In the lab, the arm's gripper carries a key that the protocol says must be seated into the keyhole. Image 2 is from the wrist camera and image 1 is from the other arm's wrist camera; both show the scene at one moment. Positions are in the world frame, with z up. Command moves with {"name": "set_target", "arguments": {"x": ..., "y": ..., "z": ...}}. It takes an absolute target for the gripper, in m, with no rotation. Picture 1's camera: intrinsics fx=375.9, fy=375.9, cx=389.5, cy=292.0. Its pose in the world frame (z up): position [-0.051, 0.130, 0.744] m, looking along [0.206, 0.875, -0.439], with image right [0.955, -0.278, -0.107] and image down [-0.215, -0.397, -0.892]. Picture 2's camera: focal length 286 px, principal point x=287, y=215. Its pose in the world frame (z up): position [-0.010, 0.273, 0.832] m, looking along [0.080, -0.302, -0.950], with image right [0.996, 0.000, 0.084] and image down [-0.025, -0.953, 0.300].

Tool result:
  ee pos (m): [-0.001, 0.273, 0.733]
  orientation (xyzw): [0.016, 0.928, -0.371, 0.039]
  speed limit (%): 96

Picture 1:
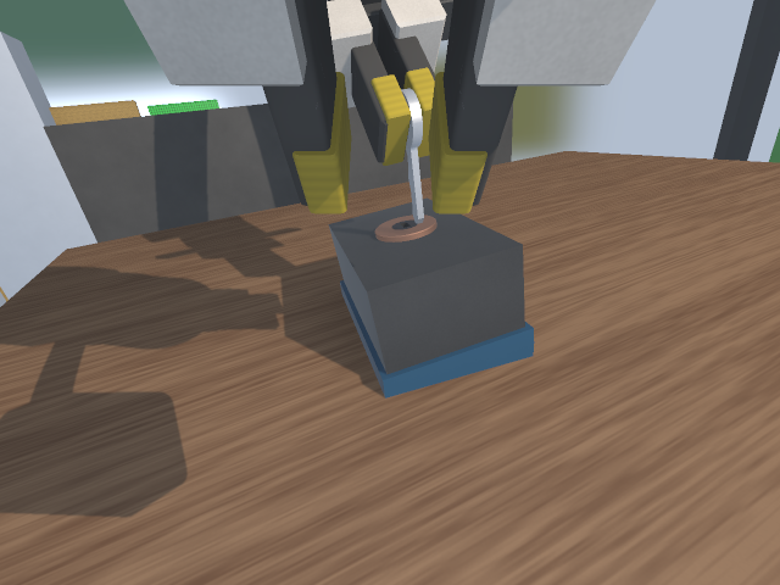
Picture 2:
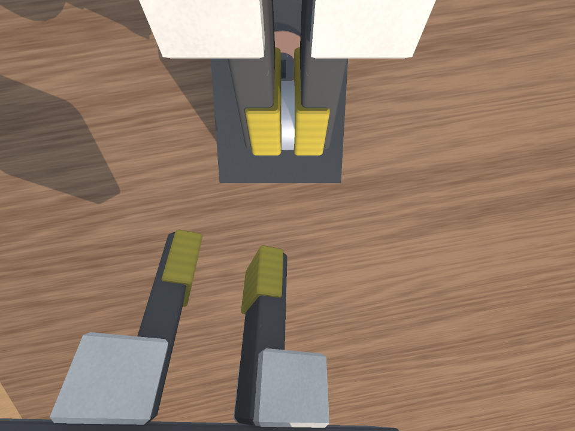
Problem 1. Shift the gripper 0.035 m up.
{"name": "set_target", "arguments": {"x": -0.001, "y": 0.273, "z": 0.768}}
